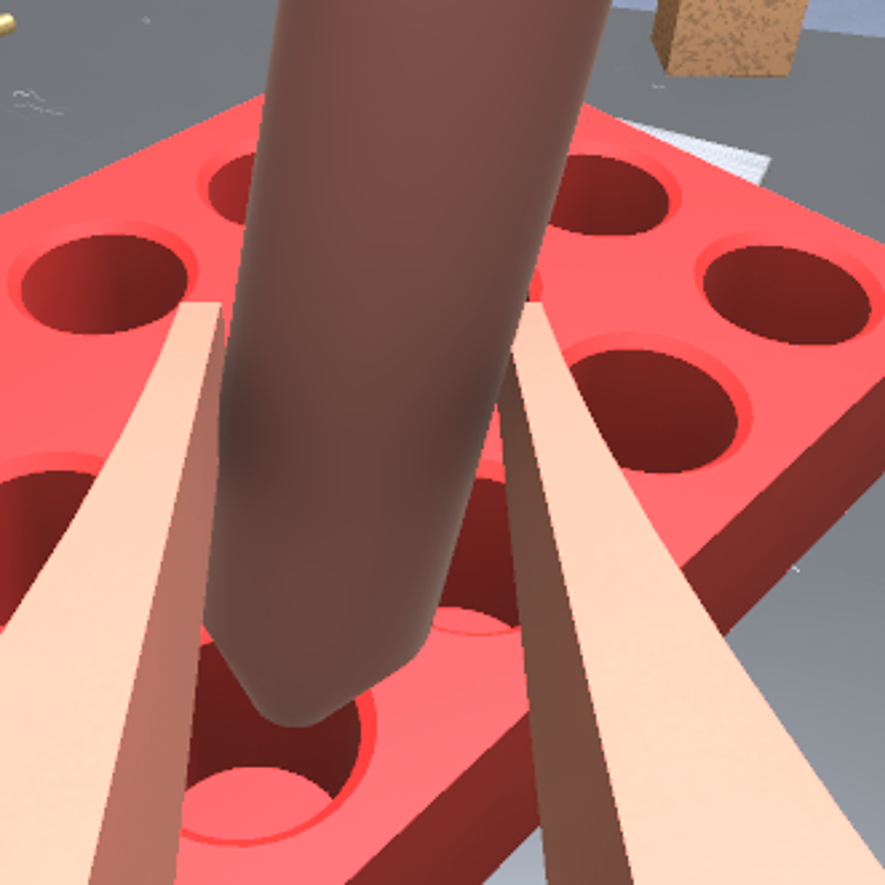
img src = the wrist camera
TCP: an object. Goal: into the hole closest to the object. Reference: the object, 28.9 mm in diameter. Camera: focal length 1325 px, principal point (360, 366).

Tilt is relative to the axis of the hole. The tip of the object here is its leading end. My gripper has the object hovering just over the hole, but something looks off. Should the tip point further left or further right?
Further right.
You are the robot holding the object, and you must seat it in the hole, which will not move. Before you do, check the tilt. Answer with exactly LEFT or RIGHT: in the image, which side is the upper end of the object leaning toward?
RIGHT
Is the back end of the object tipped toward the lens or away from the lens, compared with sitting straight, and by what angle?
Away from the lens, 7.6°
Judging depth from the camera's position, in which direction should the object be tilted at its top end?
Toward the camera's position
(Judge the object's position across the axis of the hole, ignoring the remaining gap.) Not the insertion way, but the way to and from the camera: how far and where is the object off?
1.2 mm too far from the camera
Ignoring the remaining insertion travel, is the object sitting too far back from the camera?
Yes.
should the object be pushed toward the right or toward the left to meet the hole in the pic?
toward the left
